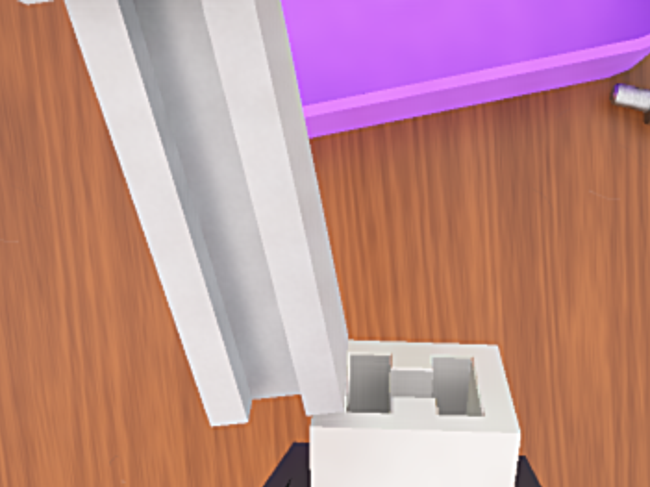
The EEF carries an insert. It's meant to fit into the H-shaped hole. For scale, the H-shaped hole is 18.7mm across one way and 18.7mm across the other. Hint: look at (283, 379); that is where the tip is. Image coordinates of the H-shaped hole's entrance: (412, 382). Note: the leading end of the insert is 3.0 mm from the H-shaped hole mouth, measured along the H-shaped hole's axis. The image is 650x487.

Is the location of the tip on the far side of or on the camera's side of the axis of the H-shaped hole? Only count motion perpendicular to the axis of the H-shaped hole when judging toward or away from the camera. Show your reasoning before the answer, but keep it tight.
Tip at (283, 379), H-shaped hole at (412, 382)
Gap along the axis ≈ 3.0 mm
Pushed straight in, it lands at (283, 399)
Its miss has a component of 19.8 px towards the camera
Scale that way ≈ 3.28 px/mm
Offset = 19.8 / 3.28 = 6.0 mm
Answer: camera's side

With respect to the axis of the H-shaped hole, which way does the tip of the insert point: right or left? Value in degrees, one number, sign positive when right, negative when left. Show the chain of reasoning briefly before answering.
Tip at (283, 379)
30 mm back along its center line: (227, 168)
If it were straight, that would be at (277, 153)
The difference has a component of 47.2 px left
At about 8.63 px/mm, that's 47.2 / 8.63 = 5.5 mm
Its back end leans asin(5.5 / 30) = 11° that way, so its tip points right
Answer: 11

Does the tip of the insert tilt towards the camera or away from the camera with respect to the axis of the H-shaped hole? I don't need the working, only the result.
away

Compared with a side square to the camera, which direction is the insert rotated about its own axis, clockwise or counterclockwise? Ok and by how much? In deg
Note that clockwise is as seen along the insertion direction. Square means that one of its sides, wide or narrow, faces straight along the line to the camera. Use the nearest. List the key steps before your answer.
Across its tip, its midline runs from (220, 386) to (346, 372)
Square to the camera, that would run from (220, 395) to (345, 363)
So it's rolled about 14° clockwise
Answer: clockwise, 14 degrees

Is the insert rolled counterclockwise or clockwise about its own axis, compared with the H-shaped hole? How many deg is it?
clockwise, 1 degree

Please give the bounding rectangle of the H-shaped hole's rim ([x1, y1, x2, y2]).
[346, 352, 481, 415]

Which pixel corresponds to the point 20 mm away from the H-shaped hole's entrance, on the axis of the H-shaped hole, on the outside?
(420, 248)

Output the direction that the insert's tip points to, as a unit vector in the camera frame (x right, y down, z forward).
[0.13, 0.76, 0.64]

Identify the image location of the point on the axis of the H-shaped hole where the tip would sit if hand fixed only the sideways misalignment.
(414, 363)
